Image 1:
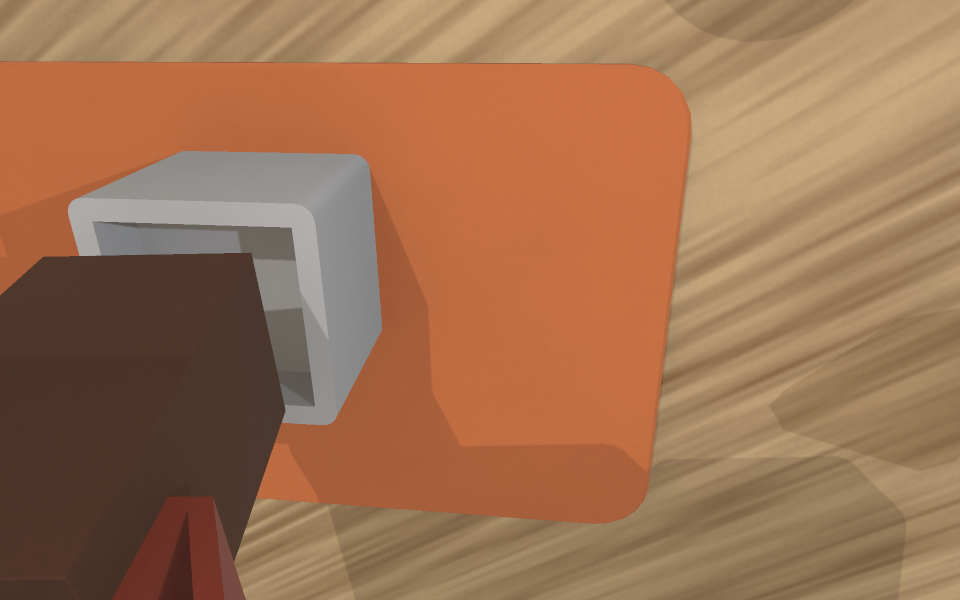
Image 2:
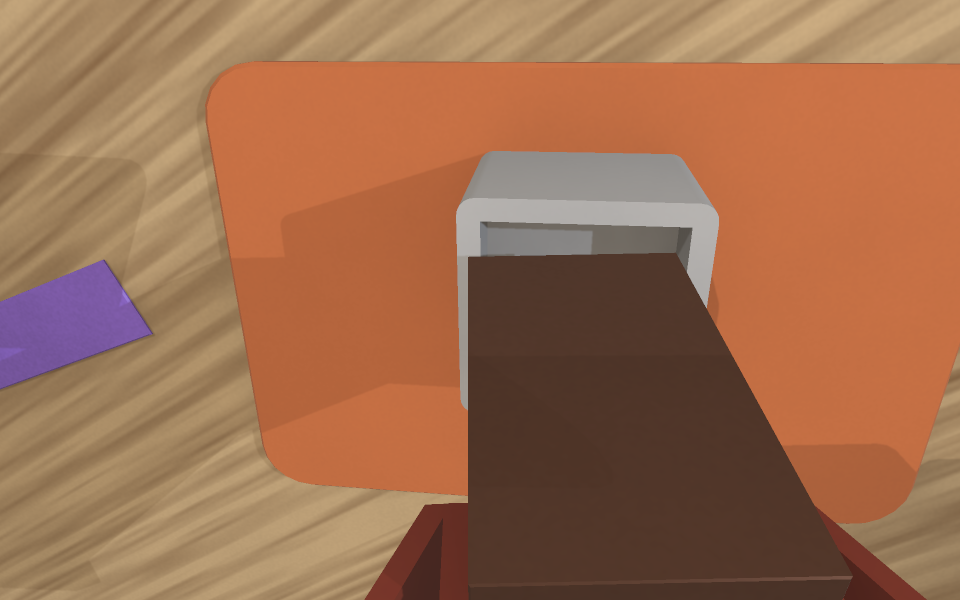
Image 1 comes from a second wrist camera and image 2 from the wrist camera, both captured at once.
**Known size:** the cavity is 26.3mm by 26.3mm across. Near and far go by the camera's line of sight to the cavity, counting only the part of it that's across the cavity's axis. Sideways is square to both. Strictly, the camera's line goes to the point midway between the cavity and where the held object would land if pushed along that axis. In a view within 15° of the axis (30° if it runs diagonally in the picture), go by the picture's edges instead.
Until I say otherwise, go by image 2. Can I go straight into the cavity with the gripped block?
Not yet. Tilt the gripped block's back end 7 deg to the left and 7 deg nearer to the camera, pivoting on its tip. Shift the gripped block 1.7 mm to the right. Then push it straight in.

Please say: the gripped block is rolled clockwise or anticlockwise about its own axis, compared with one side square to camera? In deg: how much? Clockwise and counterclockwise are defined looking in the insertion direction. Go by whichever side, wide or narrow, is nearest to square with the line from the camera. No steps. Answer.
13 deg clockwise
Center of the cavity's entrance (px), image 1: [208, 318]
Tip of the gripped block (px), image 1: [173, 338]
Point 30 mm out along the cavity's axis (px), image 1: [56, 463]
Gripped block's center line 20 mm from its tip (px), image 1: [100, 454]
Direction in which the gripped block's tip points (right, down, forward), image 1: [-0.01, -0.53, 0.85]
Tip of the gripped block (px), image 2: [566, 338]
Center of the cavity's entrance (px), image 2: [579, 318]
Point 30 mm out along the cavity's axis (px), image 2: [584, 463]
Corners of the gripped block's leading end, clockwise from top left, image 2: [468, 256], [675, 252], [650, 409], [472, 413]
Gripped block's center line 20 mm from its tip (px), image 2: [590, 454]
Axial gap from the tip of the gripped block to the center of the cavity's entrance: 5.9 mm
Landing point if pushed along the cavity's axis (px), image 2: [566, 317]
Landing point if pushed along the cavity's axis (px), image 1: [196, 317]
